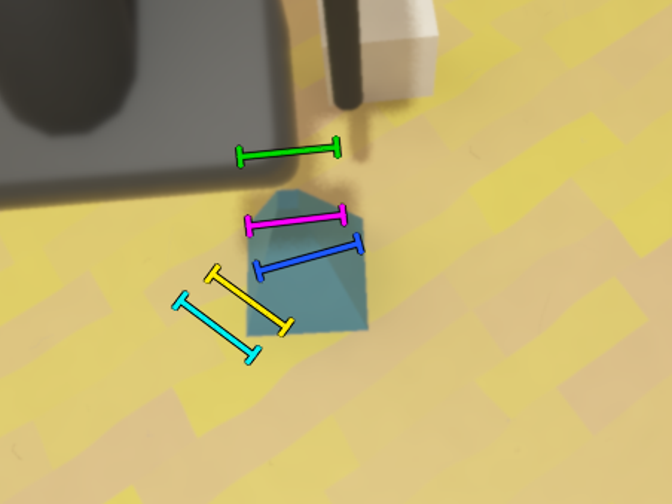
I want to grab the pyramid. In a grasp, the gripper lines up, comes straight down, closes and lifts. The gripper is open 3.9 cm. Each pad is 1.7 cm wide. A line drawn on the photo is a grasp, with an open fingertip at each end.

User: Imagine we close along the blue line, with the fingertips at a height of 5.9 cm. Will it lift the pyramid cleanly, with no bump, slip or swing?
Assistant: No.
